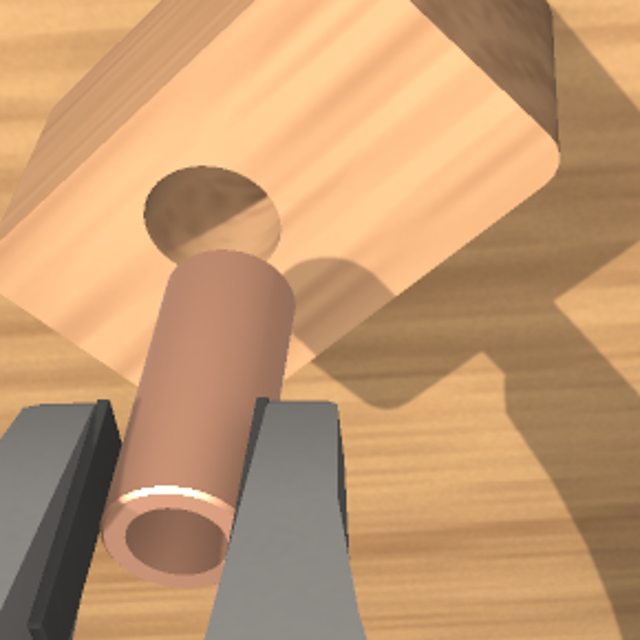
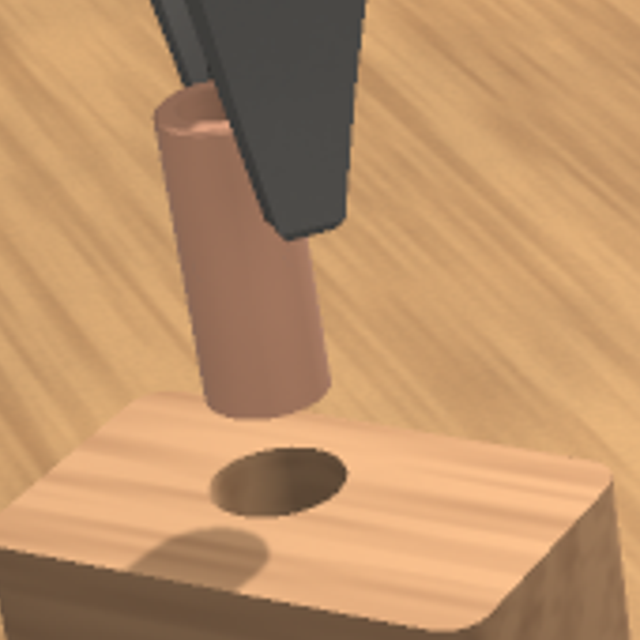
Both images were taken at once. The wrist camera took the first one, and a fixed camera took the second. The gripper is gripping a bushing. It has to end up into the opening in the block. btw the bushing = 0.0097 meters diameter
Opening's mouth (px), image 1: [212, 223]
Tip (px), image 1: [230, 300]
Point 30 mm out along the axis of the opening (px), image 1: [141, 497]
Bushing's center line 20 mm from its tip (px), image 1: [187, 497]
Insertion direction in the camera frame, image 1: [0.00, -0.67, 0.74]
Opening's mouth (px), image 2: [277, 481]
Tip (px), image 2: [268, 388]
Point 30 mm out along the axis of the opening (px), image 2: [220, 132]
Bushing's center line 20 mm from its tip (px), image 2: [226, 151]
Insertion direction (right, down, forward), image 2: [0.07, 0.87, 0.50]
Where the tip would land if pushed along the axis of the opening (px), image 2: [286, 498]
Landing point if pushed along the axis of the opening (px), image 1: [248, 224]
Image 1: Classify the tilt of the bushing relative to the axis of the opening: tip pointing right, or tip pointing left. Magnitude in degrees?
0°
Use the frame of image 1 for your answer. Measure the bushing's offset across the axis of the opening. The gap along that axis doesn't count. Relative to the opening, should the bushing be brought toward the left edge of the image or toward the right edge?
It should be brought toward the left edge.
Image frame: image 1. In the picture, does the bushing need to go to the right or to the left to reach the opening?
It needs to go to the left.
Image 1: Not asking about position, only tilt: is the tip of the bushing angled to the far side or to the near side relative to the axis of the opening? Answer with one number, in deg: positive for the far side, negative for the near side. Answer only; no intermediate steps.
-1
